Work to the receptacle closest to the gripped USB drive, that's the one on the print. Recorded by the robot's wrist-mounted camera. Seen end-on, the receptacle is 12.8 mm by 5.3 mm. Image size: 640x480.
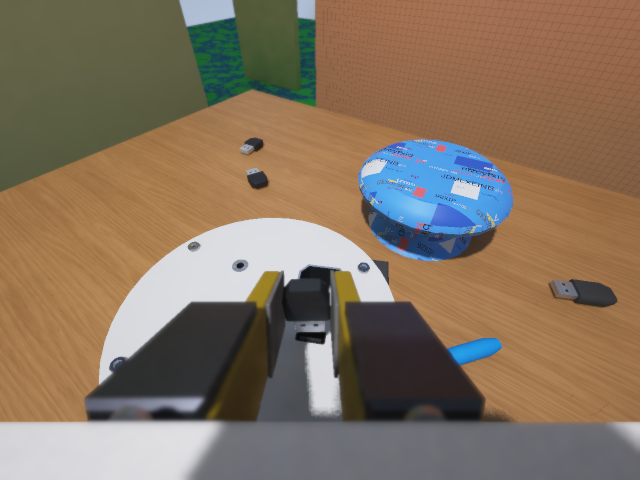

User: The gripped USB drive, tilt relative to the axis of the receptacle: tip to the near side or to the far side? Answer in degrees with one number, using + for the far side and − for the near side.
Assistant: -3
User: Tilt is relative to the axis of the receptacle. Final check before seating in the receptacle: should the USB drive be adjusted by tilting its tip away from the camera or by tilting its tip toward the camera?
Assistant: It should be adjusted by tilting its tip 3° away from the camera.
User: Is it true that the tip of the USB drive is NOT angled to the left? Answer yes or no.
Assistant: yes
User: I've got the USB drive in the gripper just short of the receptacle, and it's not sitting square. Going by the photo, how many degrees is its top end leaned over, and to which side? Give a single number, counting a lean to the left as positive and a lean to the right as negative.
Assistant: 2°
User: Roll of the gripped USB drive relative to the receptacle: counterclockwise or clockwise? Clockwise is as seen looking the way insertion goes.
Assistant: Counterclockwise
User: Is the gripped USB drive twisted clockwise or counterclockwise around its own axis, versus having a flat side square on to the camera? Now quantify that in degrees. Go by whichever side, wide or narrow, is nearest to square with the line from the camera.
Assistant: 8° clockwise
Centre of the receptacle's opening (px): (310, 336)
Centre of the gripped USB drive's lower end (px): (310, 327)
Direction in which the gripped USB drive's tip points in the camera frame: [0.05, 0.72, 0.69]
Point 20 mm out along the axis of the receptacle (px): (309, 313)
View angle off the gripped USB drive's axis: 30°
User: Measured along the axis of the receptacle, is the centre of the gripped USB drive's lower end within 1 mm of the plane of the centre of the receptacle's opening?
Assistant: No
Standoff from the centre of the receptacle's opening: 0.84 cm
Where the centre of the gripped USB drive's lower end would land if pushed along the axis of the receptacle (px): (311, 336)
